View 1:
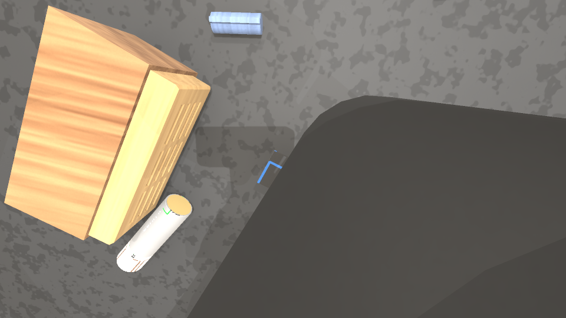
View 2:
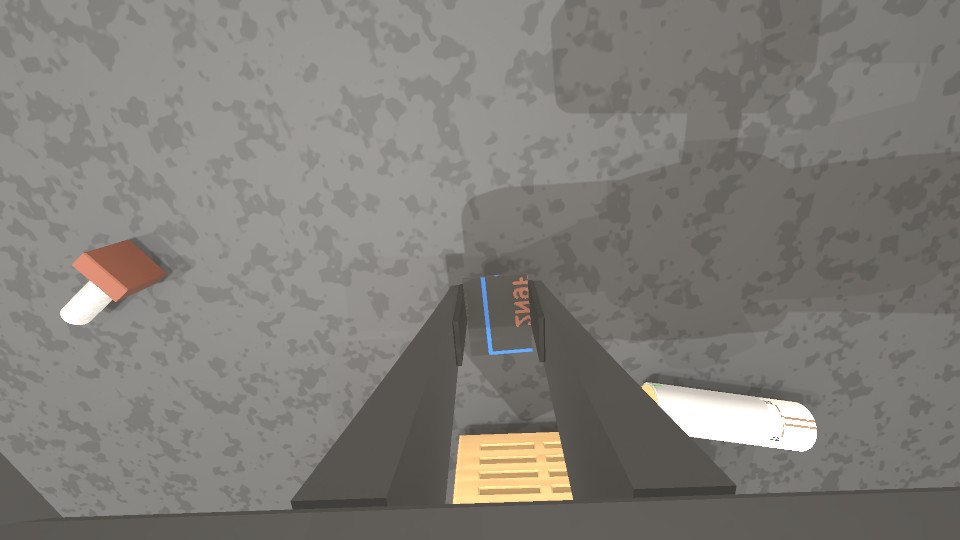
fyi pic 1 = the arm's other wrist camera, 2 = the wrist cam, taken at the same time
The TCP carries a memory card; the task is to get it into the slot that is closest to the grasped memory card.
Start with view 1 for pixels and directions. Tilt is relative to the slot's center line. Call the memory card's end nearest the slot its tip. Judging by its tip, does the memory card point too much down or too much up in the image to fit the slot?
down
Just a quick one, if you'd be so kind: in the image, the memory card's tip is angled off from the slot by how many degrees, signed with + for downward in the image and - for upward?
+3°
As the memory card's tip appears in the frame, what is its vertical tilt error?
Tip tilted down
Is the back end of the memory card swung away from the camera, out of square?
Yes
